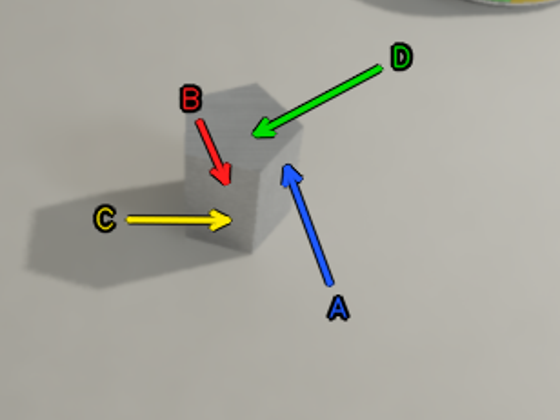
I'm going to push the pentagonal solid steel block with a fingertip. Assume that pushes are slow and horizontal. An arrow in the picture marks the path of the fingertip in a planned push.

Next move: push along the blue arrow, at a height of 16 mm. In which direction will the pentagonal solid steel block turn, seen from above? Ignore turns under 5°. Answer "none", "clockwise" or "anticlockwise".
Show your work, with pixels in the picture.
The push goes from (329, 283) to (287, 168).
In the picture, it goes mostly up.
The center of mass is at (235, 170). Projected to the push's height, it's at (234, 177).
The push's line passes right of the center of mass.
Pushing up, right of the center of mass, turns it counterclockwise.
Answer: anticlockwise
